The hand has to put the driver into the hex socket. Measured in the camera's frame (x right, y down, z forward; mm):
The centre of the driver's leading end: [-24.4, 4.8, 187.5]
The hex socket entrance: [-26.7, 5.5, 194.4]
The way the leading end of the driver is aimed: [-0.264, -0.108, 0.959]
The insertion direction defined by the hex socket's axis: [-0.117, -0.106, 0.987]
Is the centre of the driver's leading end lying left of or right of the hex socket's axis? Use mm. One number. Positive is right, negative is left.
1.5
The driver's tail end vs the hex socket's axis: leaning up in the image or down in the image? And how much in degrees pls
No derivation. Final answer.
0°
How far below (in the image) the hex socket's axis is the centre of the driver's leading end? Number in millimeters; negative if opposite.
-1.5
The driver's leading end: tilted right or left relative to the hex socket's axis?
left
